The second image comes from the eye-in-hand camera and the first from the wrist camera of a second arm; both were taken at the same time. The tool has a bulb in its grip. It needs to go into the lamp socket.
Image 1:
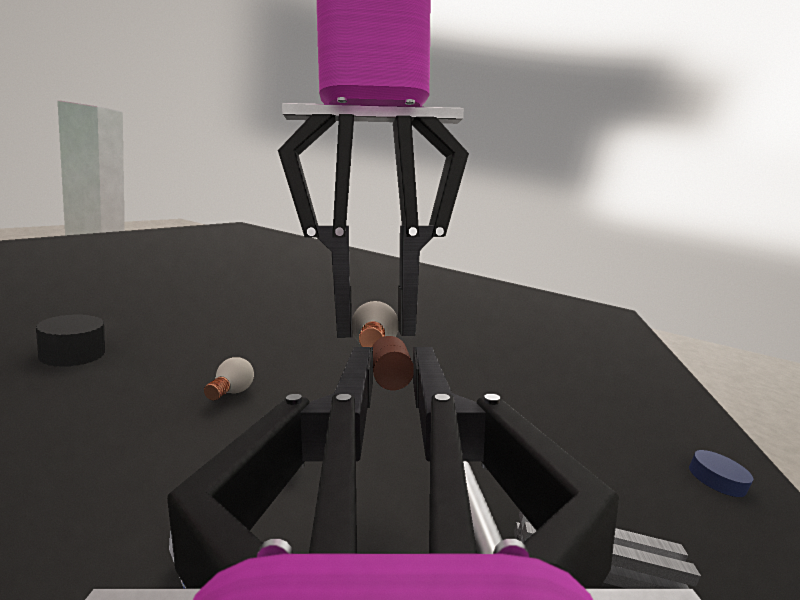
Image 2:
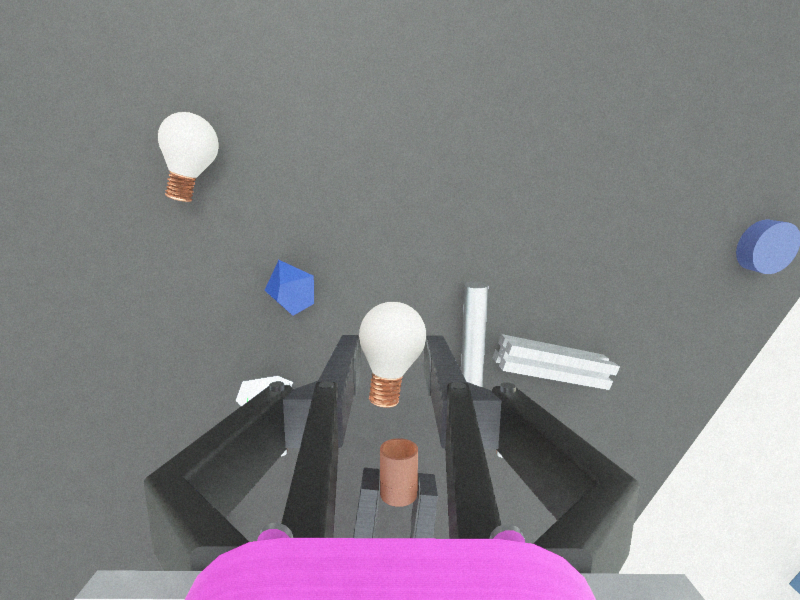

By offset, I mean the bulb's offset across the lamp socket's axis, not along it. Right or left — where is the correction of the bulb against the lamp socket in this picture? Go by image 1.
Right

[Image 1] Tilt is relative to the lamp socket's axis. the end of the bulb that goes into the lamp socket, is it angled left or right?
left

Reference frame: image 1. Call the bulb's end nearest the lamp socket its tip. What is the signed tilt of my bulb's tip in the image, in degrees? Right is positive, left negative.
-7°

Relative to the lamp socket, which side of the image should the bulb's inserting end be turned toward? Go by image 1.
Right
